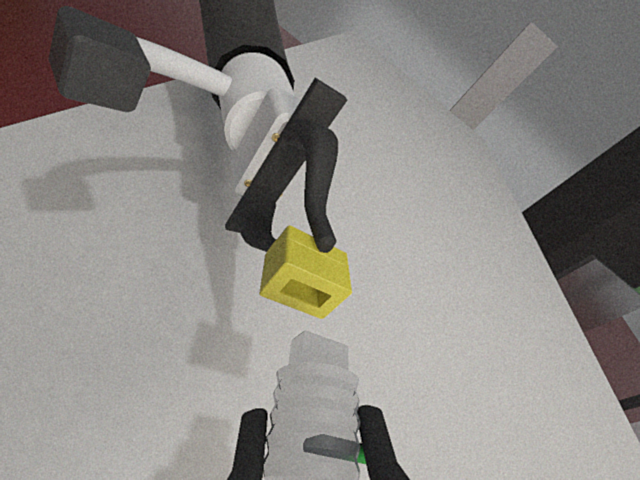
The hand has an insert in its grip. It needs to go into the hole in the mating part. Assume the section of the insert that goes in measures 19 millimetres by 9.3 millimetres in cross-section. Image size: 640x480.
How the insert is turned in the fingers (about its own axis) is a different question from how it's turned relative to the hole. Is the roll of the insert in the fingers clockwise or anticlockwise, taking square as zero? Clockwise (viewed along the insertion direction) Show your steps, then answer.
Across its tip, its midline runs from (298, 334) to (340, 349)
Square in the fingers, that would run from (295, 339) to (345, 344)
So it's rolled about 29° clockwise
Answer: Clockwise

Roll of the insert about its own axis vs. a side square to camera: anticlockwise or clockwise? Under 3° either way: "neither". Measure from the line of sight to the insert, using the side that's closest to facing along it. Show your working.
Across its tip, its midline runs from (298, 334) to (340, 349)
Square to the camera, that would run from (295, 340) to (345, 344)
So it's rolled about 31° clockwise
Answer: Clockwise

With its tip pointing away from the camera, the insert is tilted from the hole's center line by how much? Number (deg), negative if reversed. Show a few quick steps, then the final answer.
Tip at (320, 342)
30 mm back along its center line: (313, 439)
If it were straight, that would be at (323, 435)
The difference has a component of 4.2 px further from the camera
At about 1.24 px/mm, that's 4.2 / 1.24 = 3.4 mm
Its rear end leans asin(3.4 / 30) = 7° that way, so its tip points nearer to the camera
Answer: -7
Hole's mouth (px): (305, 294)
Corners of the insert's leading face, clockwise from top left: (292, 339), (305, 330), (348, 345), (334, 353)
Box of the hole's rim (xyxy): [278, 278, 332, 308]
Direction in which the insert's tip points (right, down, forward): [0.07, -0.73, 0.68]
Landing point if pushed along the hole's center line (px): (318, 292)
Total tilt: 8°
